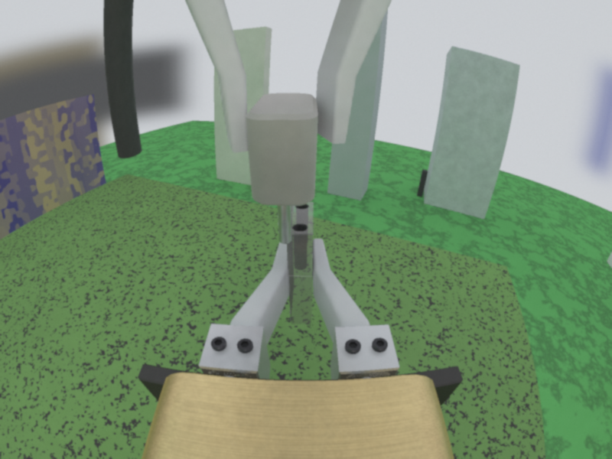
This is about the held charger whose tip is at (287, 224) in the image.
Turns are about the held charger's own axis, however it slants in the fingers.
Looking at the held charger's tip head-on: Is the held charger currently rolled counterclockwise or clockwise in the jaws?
Counterclockwise

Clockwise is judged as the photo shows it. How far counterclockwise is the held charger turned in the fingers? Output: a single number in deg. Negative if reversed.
-21

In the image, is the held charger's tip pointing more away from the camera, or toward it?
Away
